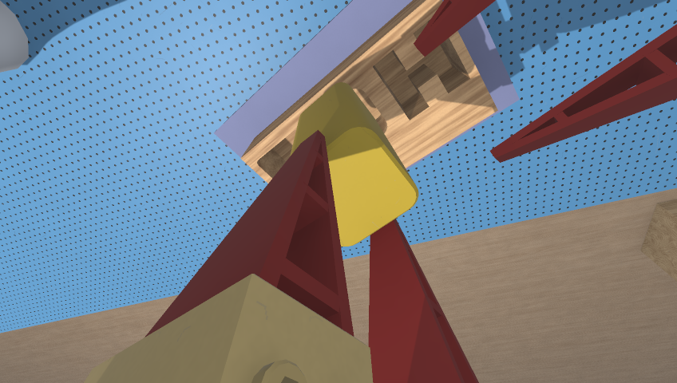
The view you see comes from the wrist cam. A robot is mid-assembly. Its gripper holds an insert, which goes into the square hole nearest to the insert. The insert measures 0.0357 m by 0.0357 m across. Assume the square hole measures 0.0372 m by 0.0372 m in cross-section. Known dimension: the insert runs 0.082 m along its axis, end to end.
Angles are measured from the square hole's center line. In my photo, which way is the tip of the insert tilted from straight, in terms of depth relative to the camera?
Away from the camera
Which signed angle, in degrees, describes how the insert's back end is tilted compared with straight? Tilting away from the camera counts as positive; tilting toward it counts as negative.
-4.0°
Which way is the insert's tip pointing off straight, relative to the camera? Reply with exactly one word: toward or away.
away
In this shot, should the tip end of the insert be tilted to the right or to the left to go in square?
It should be tilted to the right.
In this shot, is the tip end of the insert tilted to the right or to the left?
It's tilted to the left.
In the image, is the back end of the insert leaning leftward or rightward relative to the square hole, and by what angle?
Rightward, 4.8°
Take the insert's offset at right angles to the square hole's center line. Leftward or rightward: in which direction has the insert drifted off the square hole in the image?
Leftward
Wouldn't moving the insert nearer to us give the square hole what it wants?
No
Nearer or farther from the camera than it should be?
nearer
